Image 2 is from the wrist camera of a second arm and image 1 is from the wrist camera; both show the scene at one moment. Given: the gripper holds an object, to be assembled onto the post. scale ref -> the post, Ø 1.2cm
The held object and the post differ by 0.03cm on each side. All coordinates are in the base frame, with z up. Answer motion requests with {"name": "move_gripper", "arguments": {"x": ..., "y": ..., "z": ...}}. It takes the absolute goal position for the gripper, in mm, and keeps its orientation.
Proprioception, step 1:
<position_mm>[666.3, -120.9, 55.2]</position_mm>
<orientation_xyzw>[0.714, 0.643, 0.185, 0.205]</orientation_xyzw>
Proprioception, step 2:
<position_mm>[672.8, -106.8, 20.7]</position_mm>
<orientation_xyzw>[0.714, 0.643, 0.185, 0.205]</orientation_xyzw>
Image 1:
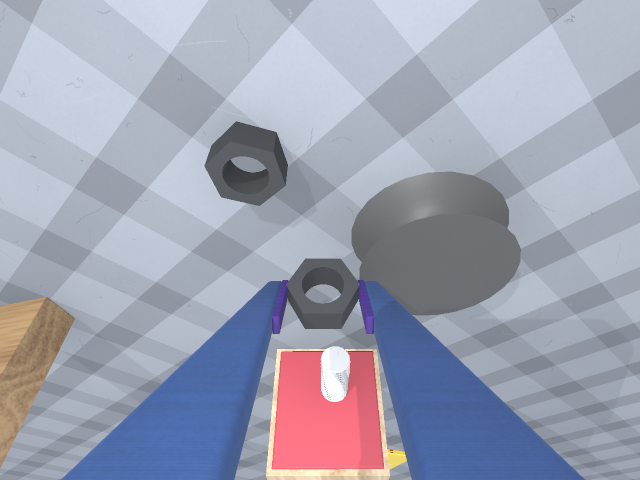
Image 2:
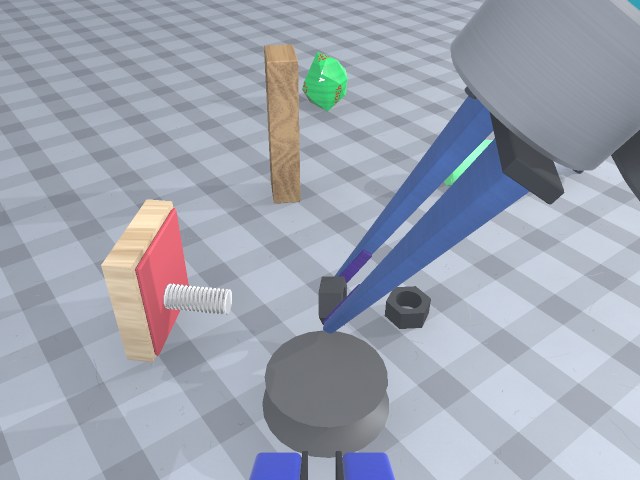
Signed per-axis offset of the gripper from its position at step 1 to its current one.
[6.5, 14.1, -34.5]
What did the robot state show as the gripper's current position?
[672.8, -106.8, 20.7]
